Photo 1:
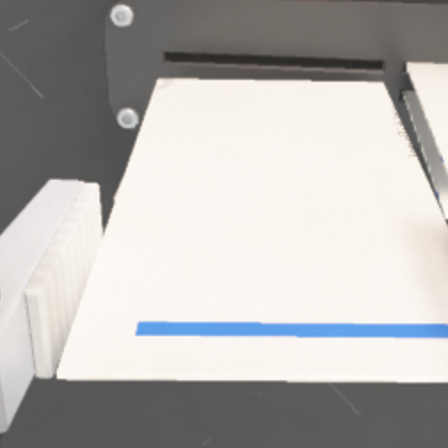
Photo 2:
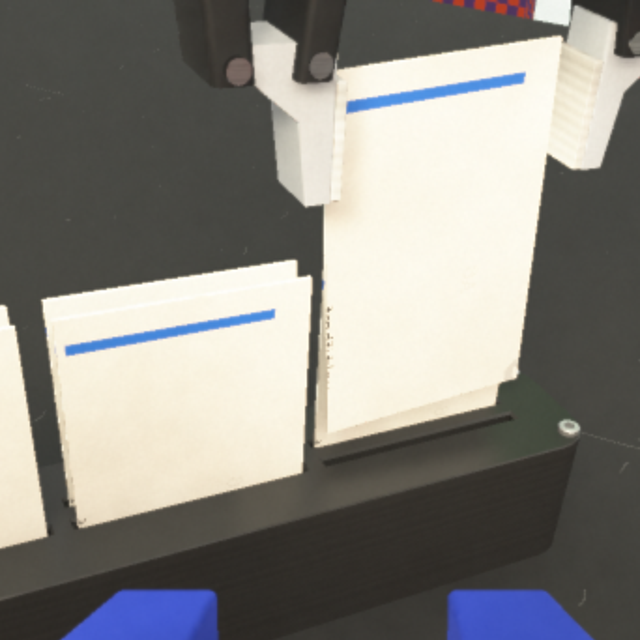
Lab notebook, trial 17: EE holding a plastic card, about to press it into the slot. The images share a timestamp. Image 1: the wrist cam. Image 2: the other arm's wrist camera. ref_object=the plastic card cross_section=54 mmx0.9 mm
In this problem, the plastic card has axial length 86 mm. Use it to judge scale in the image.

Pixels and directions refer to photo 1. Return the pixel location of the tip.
(270, 82)
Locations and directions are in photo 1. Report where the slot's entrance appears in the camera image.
(272, 62)
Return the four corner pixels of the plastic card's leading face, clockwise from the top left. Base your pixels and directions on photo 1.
(163, 78), (376, 82), (376, 85), (164, 82)
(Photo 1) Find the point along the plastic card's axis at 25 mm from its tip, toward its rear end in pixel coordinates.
(273, 131)
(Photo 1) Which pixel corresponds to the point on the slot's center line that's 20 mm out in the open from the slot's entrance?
(268, 95)
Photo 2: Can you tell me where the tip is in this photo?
(424, 404)
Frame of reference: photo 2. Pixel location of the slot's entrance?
(422, 437)
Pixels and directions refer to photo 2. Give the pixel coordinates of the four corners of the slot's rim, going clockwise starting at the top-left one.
(322, 458), (510, 412), (515, 417), (326, 464)
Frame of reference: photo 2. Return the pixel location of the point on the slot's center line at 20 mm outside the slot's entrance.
(431, 371)
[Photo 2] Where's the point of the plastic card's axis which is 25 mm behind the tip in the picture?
(430, 319)
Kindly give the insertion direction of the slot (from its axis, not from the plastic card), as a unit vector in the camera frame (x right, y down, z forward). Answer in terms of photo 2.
[-0.08, 0.79, 0.61]
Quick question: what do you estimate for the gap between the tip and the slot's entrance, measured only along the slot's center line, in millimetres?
9.6 mm
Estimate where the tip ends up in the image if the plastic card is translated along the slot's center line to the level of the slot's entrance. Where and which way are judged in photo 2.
(420, 434)
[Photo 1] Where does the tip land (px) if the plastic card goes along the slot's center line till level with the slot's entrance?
(272, 66)
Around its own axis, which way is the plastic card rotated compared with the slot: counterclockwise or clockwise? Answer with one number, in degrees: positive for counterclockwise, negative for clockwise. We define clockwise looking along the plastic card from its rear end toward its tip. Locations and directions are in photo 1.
0
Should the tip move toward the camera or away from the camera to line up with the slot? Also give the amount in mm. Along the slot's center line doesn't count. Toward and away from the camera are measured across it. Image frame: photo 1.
Toward, 1.2 mm
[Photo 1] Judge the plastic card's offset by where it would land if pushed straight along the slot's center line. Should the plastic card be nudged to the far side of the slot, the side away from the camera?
No
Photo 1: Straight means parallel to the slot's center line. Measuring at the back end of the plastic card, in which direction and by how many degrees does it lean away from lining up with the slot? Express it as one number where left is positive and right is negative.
-4°
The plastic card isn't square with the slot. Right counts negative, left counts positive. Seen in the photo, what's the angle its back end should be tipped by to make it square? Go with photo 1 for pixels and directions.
4°
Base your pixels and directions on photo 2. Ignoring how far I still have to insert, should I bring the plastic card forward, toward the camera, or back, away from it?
I should bring it forward.
